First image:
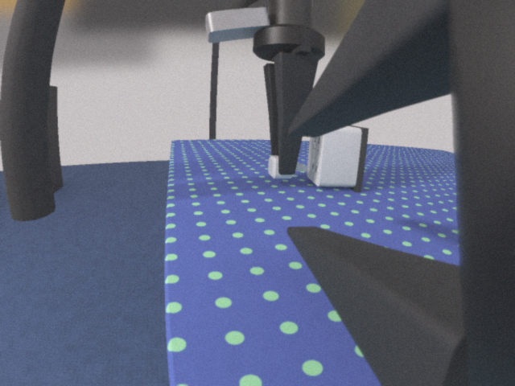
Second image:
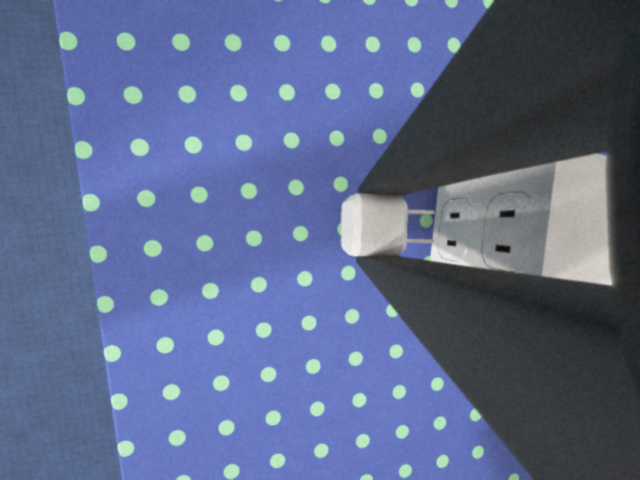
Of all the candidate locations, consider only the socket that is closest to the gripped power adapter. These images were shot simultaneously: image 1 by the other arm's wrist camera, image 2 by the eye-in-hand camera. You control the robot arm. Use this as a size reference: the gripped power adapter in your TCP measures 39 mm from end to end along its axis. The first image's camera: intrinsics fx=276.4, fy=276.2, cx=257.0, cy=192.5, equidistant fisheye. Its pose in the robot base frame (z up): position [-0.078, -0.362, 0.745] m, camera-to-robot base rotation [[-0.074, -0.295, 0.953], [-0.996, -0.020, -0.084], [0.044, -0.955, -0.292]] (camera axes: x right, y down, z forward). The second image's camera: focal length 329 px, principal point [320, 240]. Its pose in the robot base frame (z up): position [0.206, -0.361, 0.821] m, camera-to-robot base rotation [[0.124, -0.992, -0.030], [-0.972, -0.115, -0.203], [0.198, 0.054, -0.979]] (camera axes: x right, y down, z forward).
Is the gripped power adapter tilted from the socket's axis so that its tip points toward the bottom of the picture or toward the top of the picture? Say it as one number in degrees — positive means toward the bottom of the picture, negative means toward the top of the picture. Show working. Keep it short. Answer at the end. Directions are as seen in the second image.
Tip at [430, 226]
30 mm back along its center line: [367, 225]
If it were straight, that would be at [367, 220]
The difference has a component of 5.5 px toward the bottom of the picture
At about 2.33 px/mm, that's 5.5 / 2.33 = 2.4 mm
Its back end leans asin(2.4 / 30) = 5° that way, so its tip points toward the top of the picture
Final answer: -5
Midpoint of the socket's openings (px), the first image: [314, 167]
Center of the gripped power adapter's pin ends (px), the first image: [304, 167]
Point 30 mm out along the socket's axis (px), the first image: [288, 166]
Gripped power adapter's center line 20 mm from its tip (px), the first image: [287, 167]
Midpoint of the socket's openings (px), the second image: [453, 229]
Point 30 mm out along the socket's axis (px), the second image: [391, 222]
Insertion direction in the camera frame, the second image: [0.98, 0.09, 0.20]
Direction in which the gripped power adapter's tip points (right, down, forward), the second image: [0.98, 0.01, 0.20]
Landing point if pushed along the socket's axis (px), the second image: [453, 229]
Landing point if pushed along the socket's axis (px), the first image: [314, 167]
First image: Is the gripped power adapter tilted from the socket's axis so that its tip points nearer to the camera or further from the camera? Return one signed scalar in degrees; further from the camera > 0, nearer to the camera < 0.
4
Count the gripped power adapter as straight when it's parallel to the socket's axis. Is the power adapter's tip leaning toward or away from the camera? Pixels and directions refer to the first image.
It's leaning away from the camera.
